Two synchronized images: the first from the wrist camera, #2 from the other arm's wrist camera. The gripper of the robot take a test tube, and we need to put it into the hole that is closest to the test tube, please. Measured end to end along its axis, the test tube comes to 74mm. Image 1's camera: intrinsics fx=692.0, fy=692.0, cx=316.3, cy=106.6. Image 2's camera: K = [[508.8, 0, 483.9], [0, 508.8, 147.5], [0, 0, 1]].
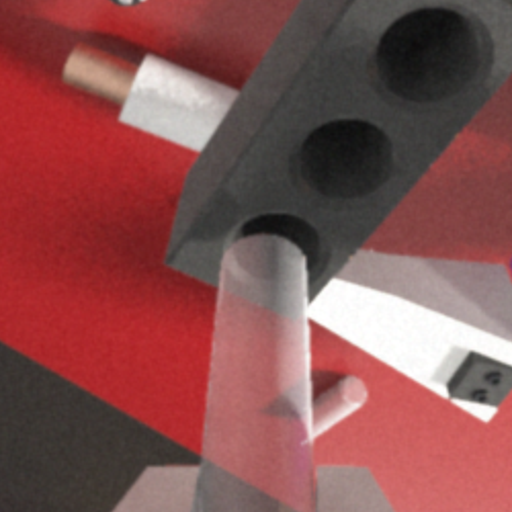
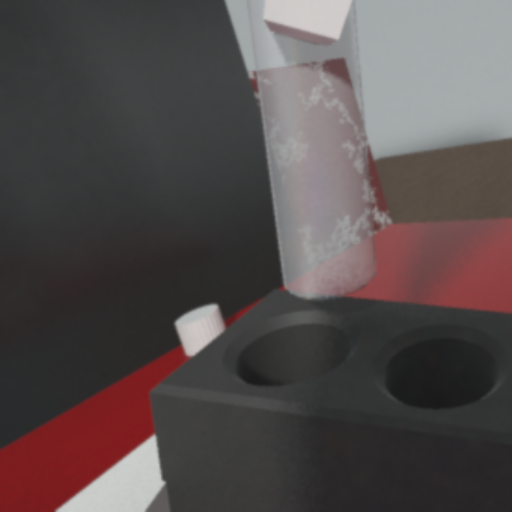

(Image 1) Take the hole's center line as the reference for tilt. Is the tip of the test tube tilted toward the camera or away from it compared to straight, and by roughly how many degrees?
Toward the camera, 2.5°
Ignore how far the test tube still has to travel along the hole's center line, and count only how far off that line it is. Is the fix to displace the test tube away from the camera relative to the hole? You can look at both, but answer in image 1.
Yes
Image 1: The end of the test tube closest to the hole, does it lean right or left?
It leans left.
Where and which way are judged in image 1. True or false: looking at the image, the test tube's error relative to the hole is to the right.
False
